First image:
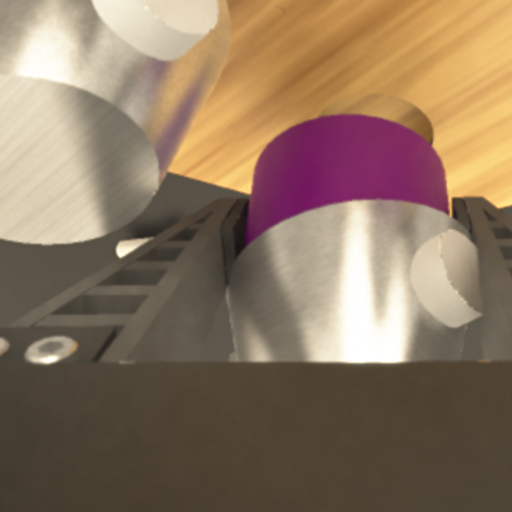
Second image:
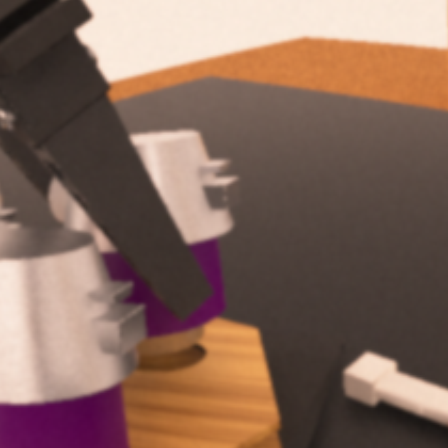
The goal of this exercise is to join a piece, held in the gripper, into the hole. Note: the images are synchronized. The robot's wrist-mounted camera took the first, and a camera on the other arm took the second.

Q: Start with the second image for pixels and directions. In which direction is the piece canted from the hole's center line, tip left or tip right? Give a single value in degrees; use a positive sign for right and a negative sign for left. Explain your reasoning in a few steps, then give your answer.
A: Tip at (162, 338)
50 mm back along its center line: (138, 177)
If it were straight, that would be at (150, 176)
The difference has a component of 11.5 px left
At about 3.43 px/mm, that's 11.5 / 3.43 = 3.4 mm
Its rear end leans asin(3.4 / 50) = 4° that way, so its tip points right
Answer: 4
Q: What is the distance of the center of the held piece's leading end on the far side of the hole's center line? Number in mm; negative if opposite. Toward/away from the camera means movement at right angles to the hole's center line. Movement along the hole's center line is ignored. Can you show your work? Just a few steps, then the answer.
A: The second image: tip at (162, 338), hole at (162, 354)
The first image: tip at (350, 158), hole at (372, 138)
Let g be the gap along the axis, d the offset away from the second image's camera, and s the offset to the right in the second image
s ≈ 0.3 mm
In the second image it looks 5.0 mm out along the axis: 0.93 g + 0.38 d = 5.0
In the first image it looks -5.0 mm across the axis (right is positive): 0.94 d - 0.34 s = -5.0
Solving: g = 7.5 mm, d = -5.2 mm
Answer: -5.2
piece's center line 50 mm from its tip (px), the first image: (348, 355)
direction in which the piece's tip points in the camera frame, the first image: [-0.02, -0.76, 0.65]
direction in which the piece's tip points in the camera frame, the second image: [0.09, 0.97, 0.21]
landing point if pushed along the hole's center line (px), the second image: (164, 360)
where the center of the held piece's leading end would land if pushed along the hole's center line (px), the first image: (350, 133)
